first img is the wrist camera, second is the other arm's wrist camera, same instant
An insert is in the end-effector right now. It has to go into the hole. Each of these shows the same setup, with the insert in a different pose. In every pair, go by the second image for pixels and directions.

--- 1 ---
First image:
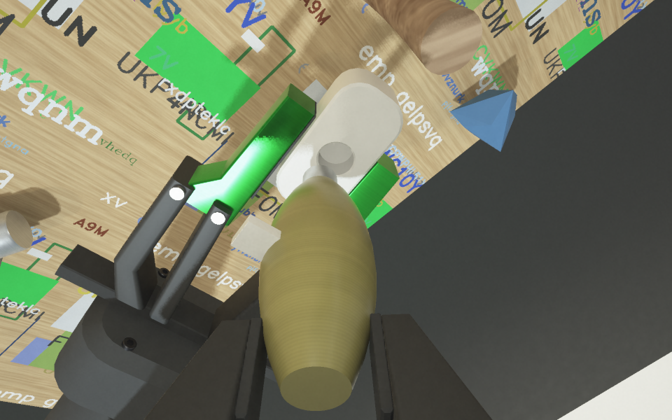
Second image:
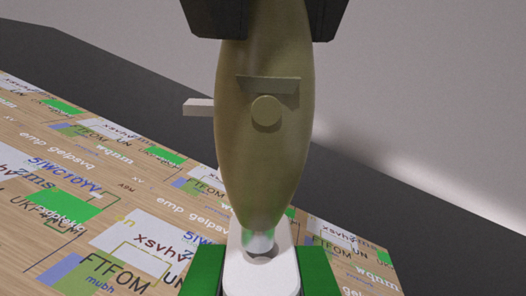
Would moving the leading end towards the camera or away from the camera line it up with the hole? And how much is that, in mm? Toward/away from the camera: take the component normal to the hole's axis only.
Away, 6 mm
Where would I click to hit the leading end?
(257, 242)
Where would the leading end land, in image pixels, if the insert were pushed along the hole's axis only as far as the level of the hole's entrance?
(257, 259)
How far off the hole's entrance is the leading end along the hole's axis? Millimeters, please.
7 mm

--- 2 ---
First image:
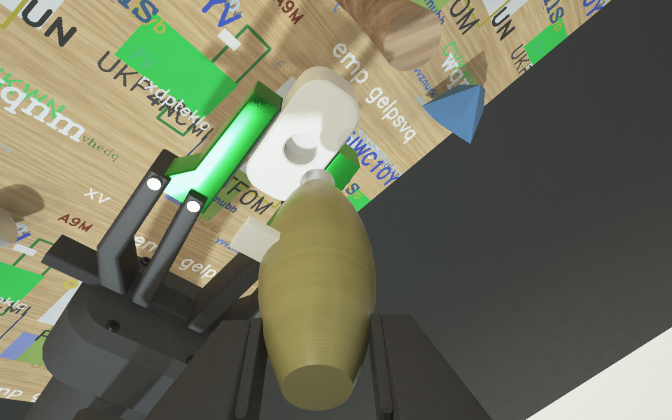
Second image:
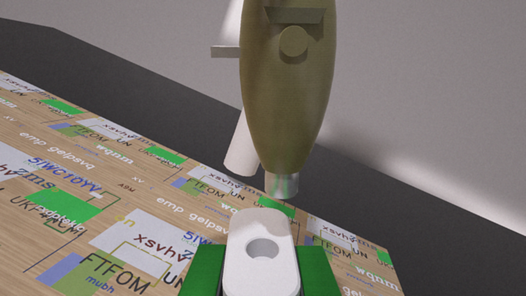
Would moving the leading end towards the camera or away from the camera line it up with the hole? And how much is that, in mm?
Towards, 3 mm
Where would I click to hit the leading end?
(281, 191)
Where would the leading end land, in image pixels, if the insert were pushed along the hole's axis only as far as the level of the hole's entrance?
(278, 242)
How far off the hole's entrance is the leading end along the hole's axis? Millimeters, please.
20 mm

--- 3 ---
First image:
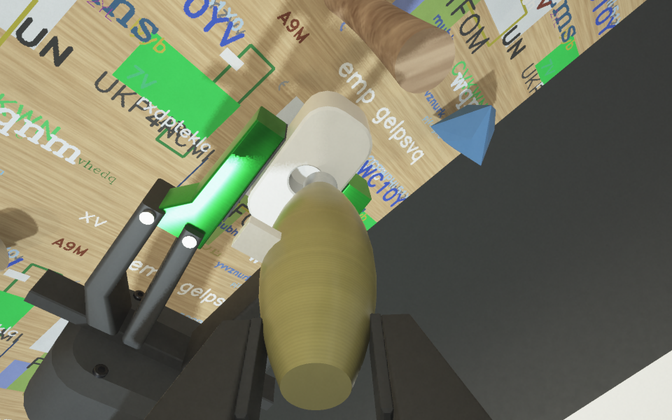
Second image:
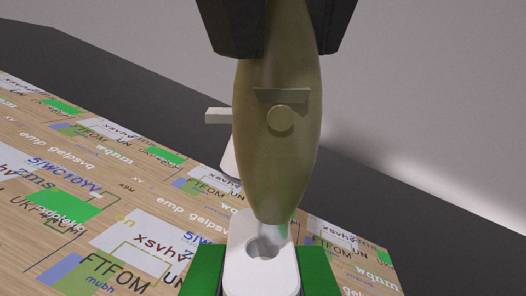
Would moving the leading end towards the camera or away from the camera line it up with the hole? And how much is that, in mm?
Towards, 3 mm
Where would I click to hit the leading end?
(272, 235)
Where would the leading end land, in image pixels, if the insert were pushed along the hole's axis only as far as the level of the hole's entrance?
(272, 242)
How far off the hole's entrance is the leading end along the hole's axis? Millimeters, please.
3 mm
